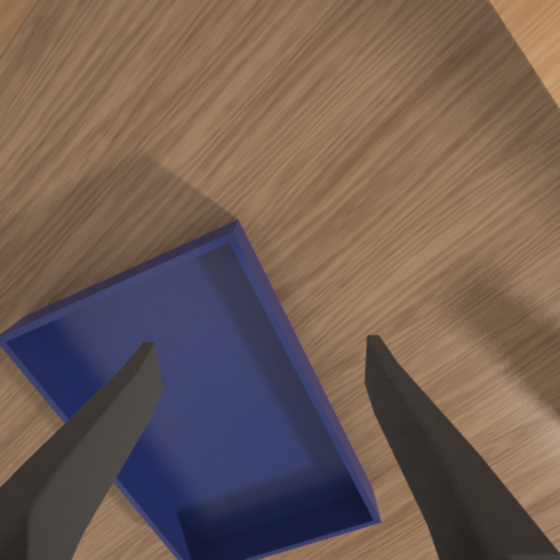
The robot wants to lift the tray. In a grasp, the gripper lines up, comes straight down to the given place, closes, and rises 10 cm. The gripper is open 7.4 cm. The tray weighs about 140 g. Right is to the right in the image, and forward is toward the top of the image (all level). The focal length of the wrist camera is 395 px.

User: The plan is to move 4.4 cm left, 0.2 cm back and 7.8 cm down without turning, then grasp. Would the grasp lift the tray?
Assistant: No

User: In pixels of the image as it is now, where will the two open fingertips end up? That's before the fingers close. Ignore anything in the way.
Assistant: (120, 287) and (256, 282)

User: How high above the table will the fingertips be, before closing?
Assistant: 0.9 cm
